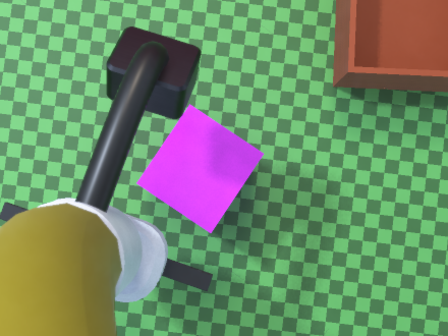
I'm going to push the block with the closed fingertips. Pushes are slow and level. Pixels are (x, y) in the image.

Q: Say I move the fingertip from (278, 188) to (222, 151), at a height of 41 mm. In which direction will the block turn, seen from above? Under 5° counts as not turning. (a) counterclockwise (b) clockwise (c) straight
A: a
